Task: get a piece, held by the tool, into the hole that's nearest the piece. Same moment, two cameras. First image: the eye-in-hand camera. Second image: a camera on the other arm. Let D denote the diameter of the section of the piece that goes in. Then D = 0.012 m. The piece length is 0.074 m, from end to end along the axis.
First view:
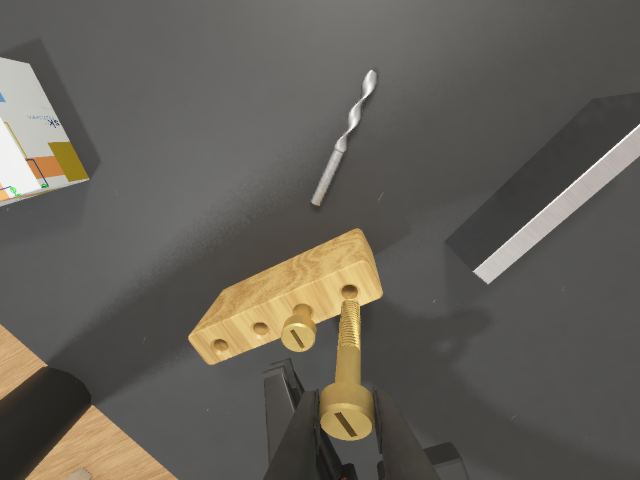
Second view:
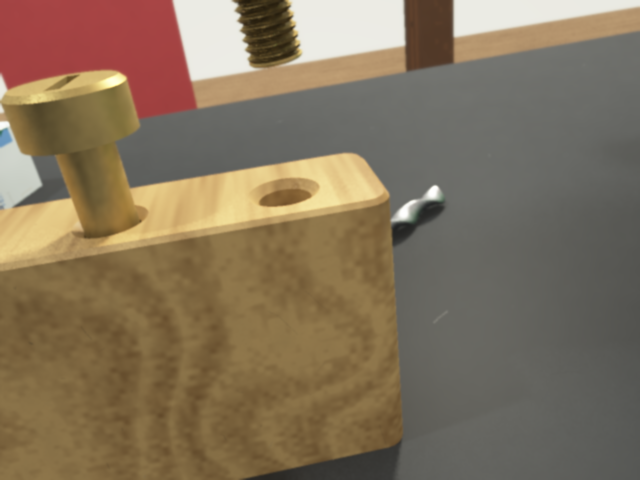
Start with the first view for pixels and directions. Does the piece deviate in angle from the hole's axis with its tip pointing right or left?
Right
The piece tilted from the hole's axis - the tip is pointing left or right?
Right
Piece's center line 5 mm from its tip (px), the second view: (270, 35)
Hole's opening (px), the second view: (283, 191)
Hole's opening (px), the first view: (349, 293)
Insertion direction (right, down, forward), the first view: [0.07, -0.34, 0.94]
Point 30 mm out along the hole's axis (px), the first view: (351, 318)
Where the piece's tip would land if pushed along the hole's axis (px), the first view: (349, 284)
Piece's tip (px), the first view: (350, 305)
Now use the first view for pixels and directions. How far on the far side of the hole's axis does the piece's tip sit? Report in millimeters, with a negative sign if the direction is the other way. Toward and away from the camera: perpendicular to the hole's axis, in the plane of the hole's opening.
-7.2
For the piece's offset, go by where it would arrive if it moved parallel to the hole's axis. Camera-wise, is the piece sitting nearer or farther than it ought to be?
nearer
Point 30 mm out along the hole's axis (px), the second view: (261, 50)
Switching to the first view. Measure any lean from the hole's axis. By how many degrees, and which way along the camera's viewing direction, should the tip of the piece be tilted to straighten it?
6° away from the camera
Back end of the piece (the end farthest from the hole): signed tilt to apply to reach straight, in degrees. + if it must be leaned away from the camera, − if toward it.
-6°
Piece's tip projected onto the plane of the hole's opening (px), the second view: (293, 178)
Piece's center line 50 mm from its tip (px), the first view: (347, 374)
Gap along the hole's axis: 26.9 mm
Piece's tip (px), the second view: (276, 60)
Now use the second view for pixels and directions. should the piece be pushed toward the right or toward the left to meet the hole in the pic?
toward the left
